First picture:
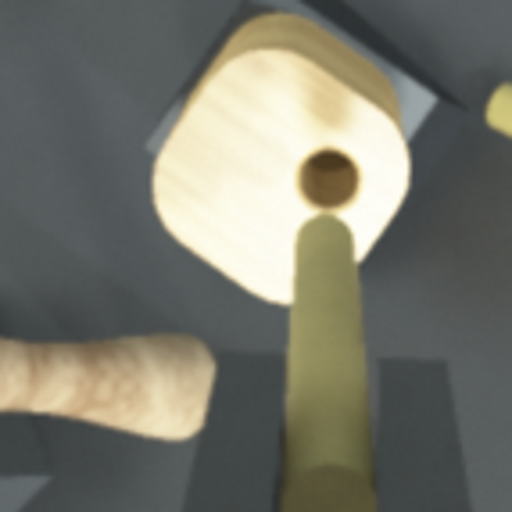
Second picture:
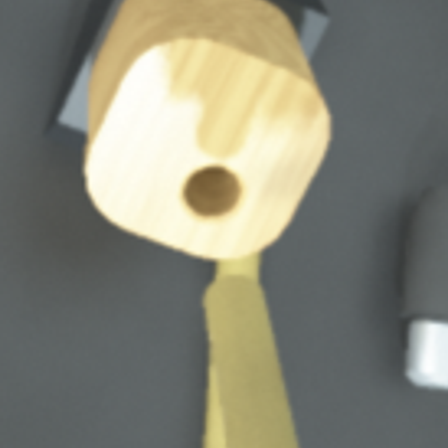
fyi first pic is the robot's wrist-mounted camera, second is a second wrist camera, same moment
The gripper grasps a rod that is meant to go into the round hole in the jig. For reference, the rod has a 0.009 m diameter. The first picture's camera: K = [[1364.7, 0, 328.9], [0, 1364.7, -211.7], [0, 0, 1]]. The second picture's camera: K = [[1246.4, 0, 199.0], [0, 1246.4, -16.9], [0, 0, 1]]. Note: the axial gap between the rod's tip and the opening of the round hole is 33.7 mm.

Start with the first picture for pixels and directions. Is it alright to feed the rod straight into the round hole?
Yes. It's lined up and straight, so slide it straight in.
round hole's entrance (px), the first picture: [328, 180]
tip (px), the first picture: [324, 243]
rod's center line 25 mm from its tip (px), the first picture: [326, 307]
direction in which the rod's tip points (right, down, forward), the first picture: [-0.01, 0.00, 1.00]
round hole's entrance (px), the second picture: [212, 194]
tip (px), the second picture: [233, 299]
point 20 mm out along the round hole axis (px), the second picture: [223, 252]
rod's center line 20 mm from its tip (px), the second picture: [249, 383]
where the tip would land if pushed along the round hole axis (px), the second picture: [214, 193]
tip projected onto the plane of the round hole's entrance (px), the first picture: [328, 178]
